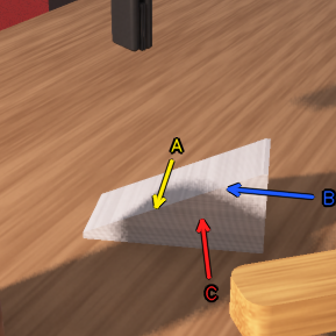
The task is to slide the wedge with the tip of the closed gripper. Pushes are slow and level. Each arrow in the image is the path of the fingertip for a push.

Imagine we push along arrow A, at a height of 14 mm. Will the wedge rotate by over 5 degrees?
Yes

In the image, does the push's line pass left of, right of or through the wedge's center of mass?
Left of it

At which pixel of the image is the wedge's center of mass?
(202, 201)

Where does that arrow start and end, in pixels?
From (171, 161) to (156, 206)
